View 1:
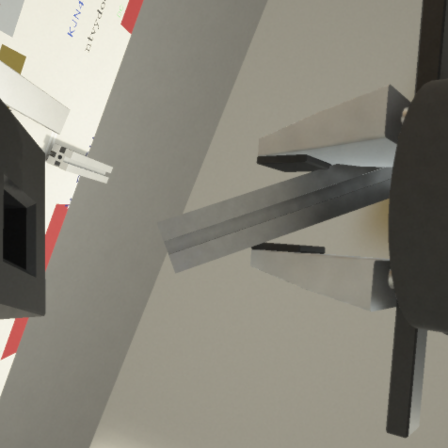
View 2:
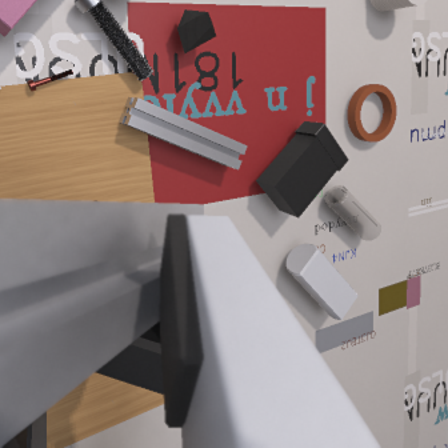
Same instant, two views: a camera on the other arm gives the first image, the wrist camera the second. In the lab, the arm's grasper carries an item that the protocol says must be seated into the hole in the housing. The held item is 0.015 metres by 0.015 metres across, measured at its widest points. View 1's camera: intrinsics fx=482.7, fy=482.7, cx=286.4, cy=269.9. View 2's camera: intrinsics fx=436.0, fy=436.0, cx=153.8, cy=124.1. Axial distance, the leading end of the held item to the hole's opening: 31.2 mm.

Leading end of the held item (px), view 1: (166,247)
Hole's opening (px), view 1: (21,229)
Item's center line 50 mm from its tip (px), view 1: (320,195)
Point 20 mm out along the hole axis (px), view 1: (109,225)
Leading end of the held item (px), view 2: (165,242)
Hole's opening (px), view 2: (141,306)
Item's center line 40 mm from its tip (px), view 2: (60,269)
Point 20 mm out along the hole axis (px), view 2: (134,336)
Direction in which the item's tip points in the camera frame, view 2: [0.32, 0.18, 0.93]
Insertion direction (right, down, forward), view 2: [0.05, 0.10, 0.99]
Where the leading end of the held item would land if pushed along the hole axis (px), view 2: (168,222)
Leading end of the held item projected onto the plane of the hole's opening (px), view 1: (53,254)
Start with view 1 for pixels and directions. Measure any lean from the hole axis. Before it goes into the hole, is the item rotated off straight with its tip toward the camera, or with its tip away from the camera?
It's rotated with its tip toward the camera.
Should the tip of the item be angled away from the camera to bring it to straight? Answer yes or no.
yes
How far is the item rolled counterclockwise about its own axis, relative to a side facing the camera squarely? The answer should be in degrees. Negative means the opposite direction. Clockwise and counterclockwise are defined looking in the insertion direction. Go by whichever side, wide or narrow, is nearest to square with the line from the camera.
0
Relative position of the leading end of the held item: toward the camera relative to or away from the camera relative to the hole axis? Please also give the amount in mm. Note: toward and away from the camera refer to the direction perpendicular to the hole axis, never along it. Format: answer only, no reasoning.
Away, 22.1 mm
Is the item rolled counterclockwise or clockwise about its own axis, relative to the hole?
Counterclockwise
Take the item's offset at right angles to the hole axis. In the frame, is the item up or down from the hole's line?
It's down from the line in the frame.
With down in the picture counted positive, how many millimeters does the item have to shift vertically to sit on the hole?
-6.8 mm
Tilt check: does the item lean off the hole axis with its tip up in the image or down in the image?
Down
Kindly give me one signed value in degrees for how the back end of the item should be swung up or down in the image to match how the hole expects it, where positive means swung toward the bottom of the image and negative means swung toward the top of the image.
+16°
